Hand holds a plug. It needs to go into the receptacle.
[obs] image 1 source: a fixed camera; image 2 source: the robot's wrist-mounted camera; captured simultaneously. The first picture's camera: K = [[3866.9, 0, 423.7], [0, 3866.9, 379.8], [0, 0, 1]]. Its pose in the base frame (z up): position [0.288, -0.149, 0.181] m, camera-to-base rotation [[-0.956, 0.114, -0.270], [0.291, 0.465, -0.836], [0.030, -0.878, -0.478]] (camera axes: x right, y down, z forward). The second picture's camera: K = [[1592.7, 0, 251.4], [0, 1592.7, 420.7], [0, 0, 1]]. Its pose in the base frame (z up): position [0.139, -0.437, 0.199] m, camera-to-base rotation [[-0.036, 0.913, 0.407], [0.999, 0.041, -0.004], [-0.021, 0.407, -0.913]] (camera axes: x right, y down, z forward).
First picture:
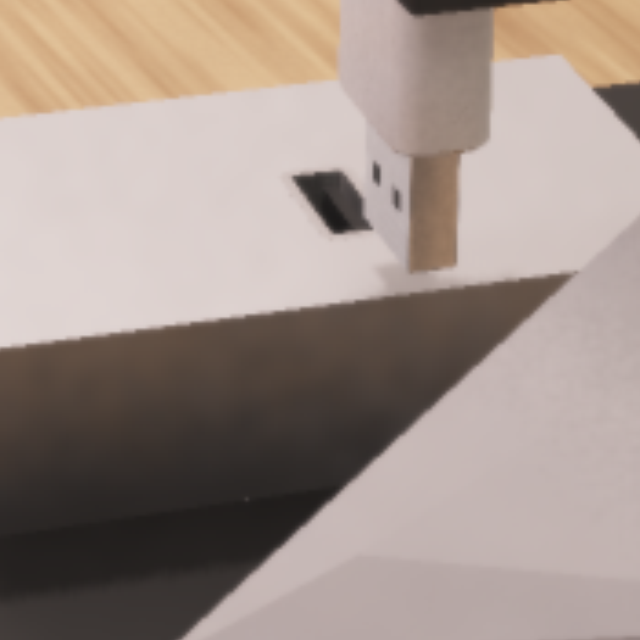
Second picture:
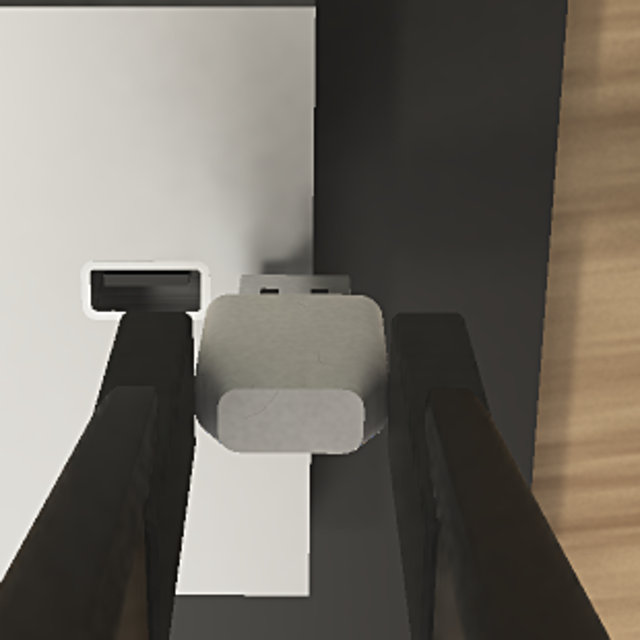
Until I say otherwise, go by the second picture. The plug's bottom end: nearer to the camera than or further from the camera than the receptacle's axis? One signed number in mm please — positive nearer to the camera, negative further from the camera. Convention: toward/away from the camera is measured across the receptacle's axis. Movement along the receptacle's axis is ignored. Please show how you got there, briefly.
The second picture: tip at (294, 293), receptacle at (145, 290)
The first picture: tip at (409, 242), receptacle at (337, 202)
Let g be the gap along the axis, d the offset away from the second picture's camera, and s the offset to the right in the second picture
s ≈ 16.5 mm
In the second picture it looks -3.6 mm out along the axis: 0.34 g + 0.93 d - 0.13 s = -3.6
In the first picture it looks -3.3 mm out along the axis: 0.9 g - 0.09 d - 0.43 s = -3.3
Solving: g = 3.9 mm, d = -3.0 mm
=> 3.0
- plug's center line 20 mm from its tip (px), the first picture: (415, 27)
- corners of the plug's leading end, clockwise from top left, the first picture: (362, 217), (411, 210), (457, 268), (407, 275)
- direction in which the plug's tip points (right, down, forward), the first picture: [-0.03, 0.88, 0.47]
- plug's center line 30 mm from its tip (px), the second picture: (291, 401)
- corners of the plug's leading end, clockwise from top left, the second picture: (240, 274), (349, 274), (348, 313), (240, 312)
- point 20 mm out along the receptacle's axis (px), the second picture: (129, 355)
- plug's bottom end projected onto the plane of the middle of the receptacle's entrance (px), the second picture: (294, 282)
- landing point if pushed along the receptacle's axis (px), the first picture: (408, 282)
